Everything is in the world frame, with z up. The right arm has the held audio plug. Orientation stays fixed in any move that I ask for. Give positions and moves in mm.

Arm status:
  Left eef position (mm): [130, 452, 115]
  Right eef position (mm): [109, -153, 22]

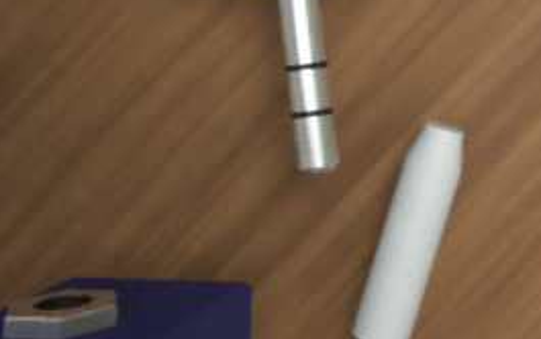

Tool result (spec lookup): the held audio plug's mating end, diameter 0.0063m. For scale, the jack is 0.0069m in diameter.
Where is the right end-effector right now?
[109, -153, 22]
